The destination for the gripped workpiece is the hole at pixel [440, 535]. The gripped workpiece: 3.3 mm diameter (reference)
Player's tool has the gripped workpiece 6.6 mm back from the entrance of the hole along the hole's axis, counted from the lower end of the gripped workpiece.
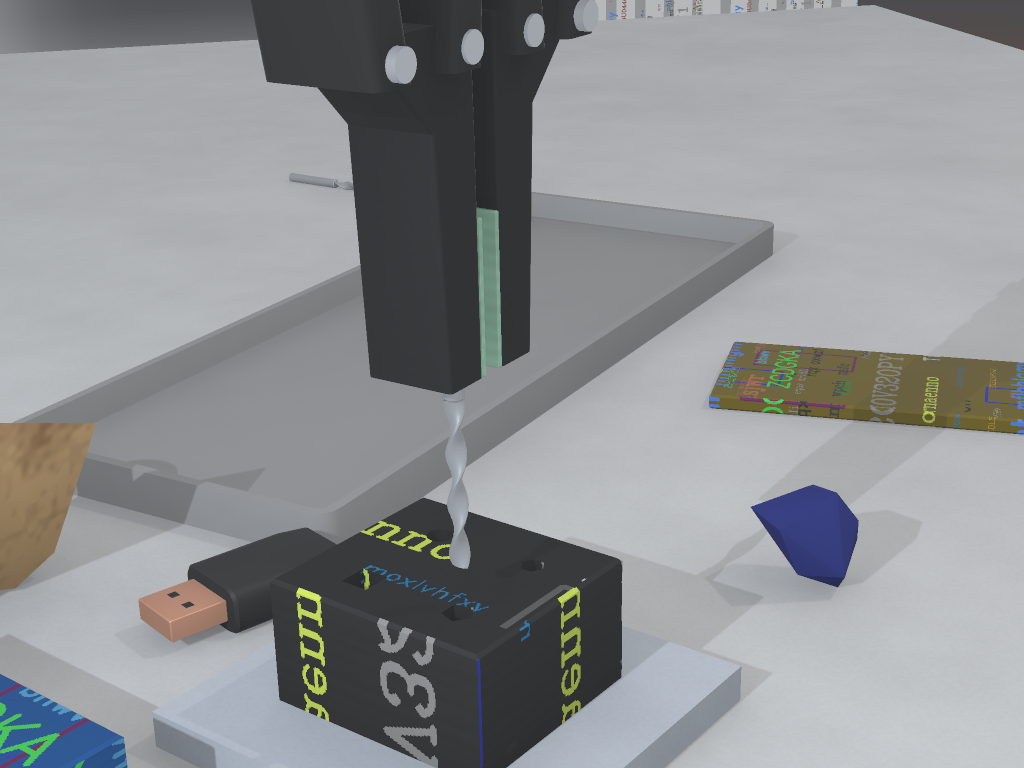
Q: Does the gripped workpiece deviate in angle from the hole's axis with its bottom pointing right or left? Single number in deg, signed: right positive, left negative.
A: 0
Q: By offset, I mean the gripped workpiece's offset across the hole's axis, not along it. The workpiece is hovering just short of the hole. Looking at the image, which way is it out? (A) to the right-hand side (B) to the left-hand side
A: A
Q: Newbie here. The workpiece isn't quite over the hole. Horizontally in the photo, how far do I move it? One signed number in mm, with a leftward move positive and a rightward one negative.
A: +3.0 mm
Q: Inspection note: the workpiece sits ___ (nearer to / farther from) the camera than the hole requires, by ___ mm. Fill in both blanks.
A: Nearer to, 23.9 mm
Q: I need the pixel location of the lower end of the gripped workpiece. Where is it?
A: (460, 565)
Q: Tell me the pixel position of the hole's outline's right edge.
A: (453, 534)
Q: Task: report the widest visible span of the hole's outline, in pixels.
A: 27 px
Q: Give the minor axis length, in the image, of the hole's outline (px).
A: 12 px
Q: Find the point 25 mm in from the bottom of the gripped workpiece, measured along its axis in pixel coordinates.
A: (454, 415)
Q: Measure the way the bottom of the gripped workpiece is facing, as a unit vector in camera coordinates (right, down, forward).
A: [0.02, 0.93, 0.36]
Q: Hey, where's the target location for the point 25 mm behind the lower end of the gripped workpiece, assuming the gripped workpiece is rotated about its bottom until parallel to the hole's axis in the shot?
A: (454, 415)
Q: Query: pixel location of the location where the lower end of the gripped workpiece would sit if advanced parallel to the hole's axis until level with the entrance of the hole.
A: (461, 602)
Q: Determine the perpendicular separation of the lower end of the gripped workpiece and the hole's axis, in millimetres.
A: 24.1 mm
